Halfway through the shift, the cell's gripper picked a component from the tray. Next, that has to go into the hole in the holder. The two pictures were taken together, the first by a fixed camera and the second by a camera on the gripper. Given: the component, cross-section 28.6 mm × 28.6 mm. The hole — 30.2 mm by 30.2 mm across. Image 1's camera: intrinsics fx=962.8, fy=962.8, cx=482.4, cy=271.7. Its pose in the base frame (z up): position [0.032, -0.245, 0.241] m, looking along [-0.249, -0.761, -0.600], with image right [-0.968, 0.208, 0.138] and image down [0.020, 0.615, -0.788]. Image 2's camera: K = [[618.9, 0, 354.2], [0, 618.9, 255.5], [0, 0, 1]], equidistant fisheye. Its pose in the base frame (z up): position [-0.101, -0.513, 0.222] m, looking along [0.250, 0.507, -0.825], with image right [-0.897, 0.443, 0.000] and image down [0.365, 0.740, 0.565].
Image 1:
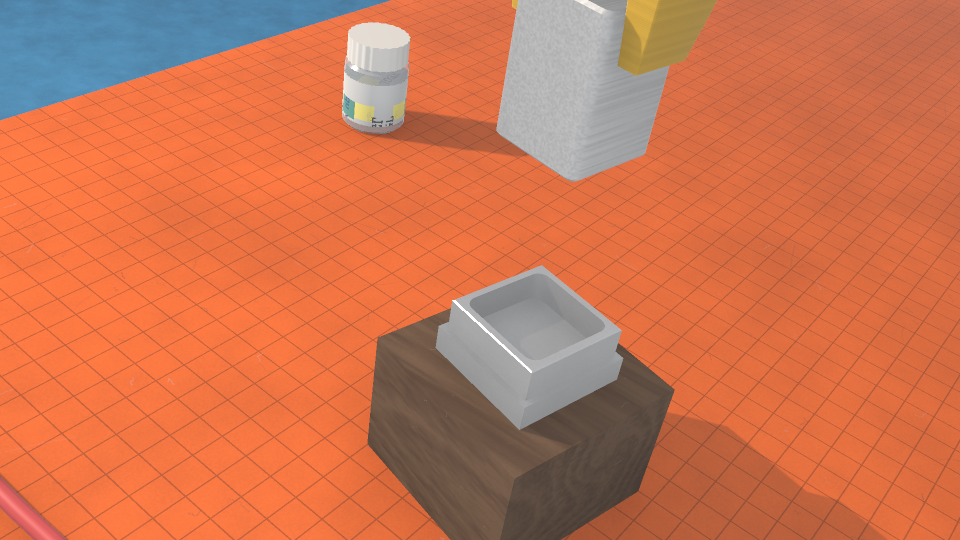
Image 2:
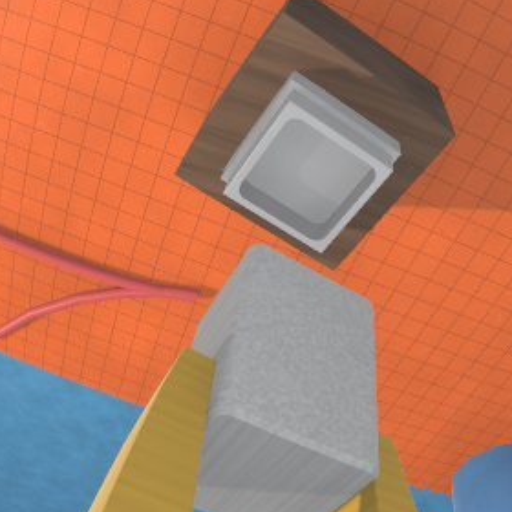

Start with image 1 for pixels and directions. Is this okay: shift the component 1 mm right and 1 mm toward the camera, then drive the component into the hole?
No. That move goes the wrong way. Turn the component 2.9° clockwise, as seen from its rear end. Shift the component 1 mm right and 1 mm away from the camera. Then slide it straight in.
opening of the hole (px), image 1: [537, 314]
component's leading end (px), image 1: [570, 143]
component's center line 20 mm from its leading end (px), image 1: [586, 71]
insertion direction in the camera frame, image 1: [-0.14, 0.79, 0.60]
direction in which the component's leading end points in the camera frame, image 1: [-0.14, 0.79, 0.60]
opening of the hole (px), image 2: [306, 182]
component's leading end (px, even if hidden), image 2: [283, 316]
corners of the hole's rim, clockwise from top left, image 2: [292, 113], [381, 173], [319, 244], [234, 192]
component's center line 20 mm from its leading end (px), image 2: [273, 386]
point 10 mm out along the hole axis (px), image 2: [303, 199]
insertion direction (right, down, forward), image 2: [0.00, -0.57, 0.82]
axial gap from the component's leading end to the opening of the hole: 57 mm
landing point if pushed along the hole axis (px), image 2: [302, 187]
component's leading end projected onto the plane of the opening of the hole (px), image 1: [532, 316]
